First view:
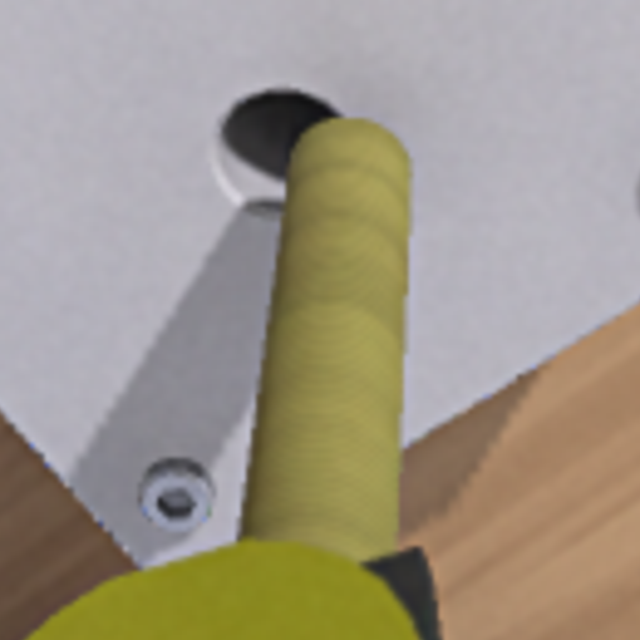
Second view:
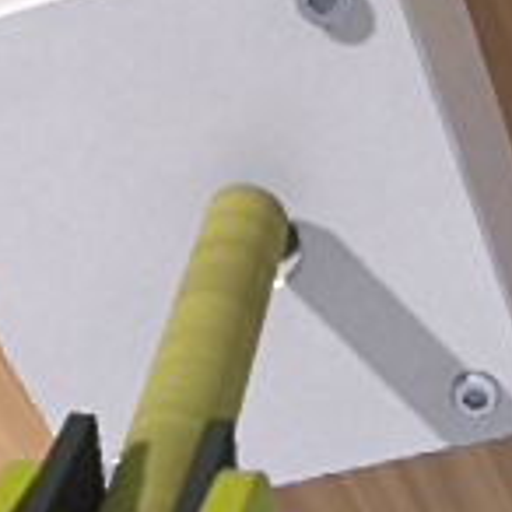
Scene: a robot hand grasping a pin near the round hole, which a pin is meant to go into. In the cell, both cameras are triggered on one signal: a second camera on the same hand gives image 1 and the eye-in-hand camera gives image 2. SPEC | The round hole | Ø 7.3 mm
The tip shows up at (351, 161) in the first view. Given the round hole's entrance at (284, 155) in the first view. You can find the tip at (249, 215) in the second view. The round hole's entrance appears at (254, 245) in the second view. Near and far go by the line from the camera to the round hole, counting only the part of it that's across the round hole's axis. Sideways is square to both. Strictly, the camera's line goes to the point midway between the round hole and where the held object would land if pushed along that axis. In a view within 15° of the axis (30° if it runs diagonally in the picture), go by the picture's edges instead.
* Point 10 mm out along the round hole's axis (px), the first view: (272, 258)
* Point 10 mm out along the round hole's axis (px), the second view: (229, 308)
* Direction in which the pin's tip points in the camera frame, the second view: [0.01, -0.65, 0.76]
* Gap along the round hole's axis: 2 mm
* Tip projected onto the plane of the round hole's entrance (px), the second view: (254, 203)
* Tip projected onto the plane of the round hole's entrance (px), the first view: (352, 140)

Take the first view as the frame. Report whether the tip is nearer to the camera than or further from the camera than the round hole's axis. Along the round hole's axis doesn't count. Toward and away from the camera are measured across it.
Nearer

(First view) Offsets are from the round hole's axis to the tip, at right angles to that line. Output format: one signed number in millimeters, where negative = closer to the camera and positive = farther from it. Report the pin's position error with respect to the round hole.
-1

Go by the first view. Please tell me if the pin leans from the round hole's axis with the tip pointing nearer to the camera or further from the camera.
Nearer

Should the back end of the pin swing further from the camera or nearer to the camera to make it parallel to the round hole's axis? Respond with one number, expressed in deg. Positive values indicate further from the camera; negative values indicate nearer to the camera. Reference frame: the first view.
-3
